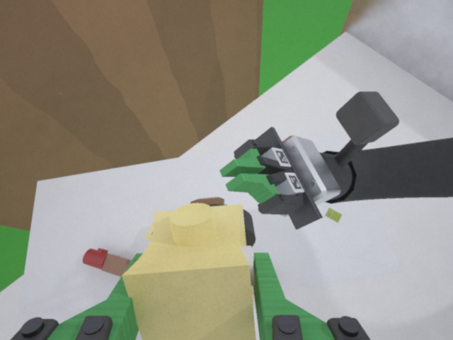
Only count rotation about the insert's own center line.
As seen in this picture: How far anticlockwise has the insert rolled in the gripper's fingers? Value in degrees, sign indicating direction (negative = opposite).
6

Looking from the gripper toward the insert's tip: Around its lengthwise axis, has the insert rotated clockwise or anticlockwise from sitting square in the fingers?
Anticlockwise
